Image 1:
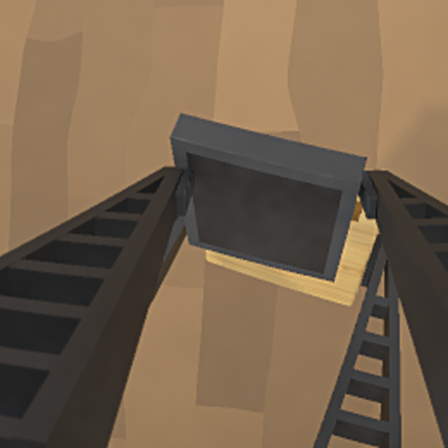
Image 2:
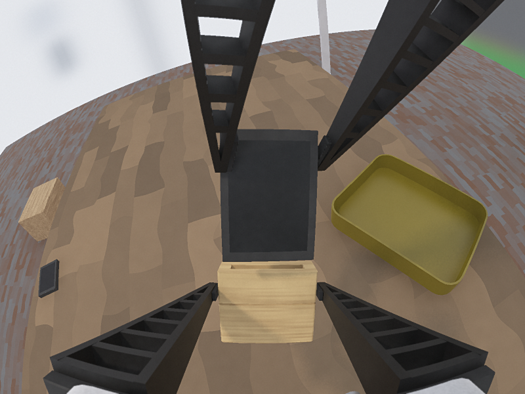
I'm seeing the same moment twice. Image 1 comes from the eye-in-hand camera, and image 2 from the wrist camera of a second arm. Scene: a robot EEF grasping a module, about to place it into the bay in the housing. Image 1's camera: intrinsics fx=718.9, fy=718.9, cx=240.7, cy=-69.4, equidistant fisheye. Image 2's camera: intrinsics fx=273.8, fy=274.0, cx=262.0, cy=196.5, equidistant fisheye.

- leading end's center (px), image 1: (263, 254)
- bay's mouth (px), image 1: (296, 193)
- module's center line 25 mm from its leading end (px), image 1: (265, 218)
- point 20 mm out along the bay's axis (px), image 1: (301, 159)
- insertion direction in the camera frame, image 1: [-0.02, 0.81, 0.59]
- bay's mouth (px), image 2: (267, 266)
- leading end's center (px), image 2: (268, 258)
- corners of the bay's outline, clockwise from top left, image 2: (231, 264), (302, 264), (304, 268), (230, 268)
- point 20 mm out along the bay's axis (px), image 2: (267, 235)
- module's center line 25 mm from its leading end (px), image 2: (268, 208)
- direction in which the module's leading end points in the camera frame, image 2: [0.00, 0.99, 0.16]
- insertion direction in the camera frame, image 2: [0.00, 1.00, 0.06]
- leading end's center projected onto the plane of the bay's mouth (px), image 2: (267, 287)
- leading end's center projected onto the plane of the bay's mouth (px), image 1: (261, 276)
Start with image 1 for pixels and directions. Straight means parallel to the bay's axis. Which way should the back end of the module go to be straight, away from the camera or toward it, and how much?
Away from the camera, 6 degrees.
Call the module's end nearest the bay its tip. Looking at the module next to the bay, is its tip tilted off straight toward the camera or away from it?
Its tip is tilted off away from the camera.
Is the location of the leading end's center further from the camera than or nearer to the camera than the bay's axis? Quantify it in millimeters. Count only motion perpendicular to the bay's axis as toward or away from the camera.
33.3 mm nearer
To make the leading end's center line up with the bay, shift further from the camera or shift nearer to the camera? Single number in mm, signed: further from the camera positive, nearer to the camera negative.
33.3
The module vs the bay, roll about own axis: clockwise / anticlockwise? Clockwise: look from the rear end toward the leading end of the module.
anticlockwise
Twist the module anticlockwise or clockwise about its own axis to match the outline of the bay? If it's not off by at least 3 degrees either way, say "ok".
clockwise
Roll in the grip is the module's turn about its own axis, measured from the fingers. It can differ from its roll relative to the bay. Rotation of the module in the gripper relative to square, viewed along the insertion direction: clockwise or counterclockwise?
Clockwise
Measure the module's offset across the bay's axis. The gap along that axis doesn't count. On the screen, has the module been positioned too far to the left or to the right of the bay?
It has been positioned too far to the left.
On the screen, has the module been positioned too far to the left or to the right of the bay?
It has been positioned too far to the left.
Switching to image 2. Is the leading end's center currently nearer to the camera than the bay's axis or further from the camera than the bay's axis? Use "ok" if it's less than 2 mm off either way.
nearer
